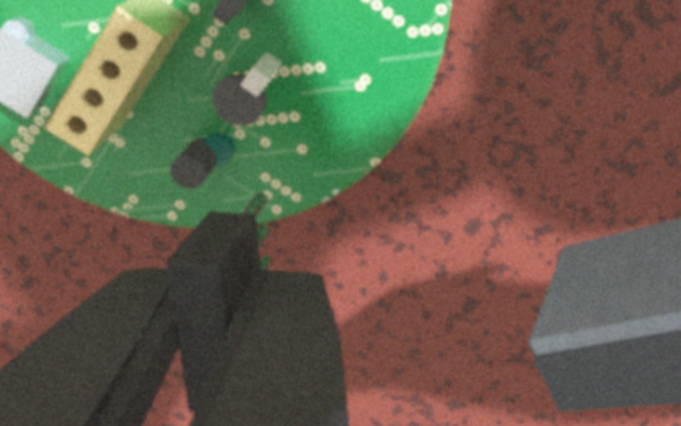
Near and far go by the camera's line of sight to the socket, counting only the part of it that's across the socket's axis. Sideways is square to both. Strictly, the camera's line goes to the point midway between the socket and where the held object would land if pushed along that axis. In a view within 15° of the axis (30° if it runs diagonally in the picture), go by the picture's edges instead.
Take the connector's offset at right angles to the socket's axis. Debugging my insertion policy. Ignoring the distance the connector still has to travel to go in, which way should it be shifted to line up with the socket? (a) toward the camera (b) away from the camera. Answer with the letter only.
a
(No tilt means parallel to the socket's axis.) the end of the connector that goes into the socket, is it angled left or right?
right
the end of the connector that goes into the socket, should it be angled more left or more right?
left
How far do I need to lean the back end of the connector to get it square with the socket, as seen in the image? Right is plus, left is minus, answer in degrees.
4°
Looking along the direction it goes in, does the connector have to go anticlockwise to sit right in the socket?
No
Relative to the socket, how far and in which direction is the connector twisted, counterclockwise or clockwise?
It's twisted 37° counterclockwise.
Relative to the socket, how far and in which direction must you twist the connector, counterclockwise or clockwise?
Twist it 37° clockwise.
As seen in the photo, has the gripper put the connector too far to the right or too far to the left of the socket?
It has put it too far to the right.
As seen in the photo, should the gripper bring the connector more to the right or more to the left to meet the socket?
It should bring it more to the left.
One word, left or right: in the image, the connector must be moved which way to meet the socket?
left
